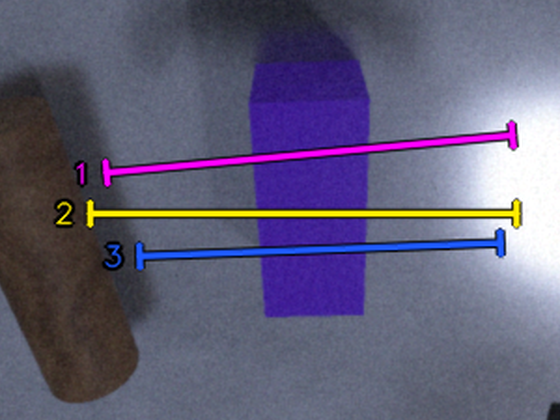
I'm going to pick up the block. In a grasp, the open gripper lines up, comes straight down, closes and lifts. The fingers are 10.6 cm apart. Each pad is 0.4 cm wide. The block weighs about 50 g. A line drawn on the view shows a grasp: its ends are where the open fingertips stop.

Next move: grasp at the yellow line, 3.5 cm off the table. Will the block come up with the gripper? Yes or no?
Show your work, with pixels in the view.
Open fingertips: (90, 213) and (516, 213)
Way in: clear.
Between the pads: nothing. They close 0.5 cm short of it.
Answer: No
